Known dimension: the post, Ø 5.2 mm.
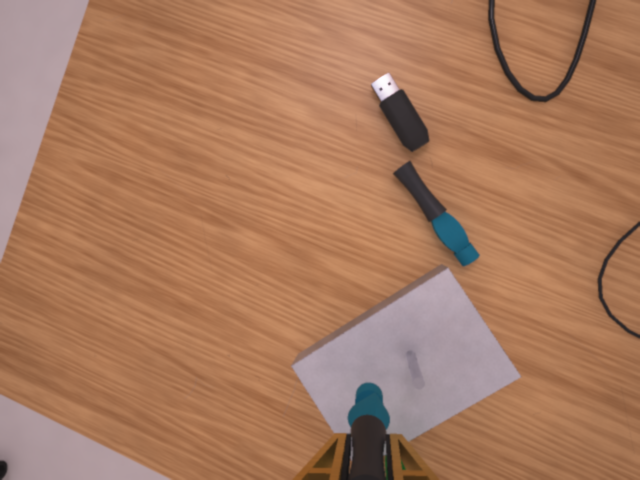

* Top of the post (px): (418, 383)
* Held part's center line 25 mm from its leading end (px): (368, 423)
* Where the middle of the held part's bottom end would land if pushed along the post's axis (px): (369, 386)
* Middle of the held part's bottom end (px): (369, 395)

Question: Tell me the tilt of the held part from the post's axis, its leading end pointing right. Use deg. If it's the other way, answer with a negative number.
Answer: 0

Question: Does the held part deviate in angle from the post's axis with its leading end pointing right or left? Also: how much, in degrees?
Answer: 0 deg
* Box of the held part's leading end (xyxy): [355, 382, 382, 408]
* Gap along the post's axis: 0.010 m
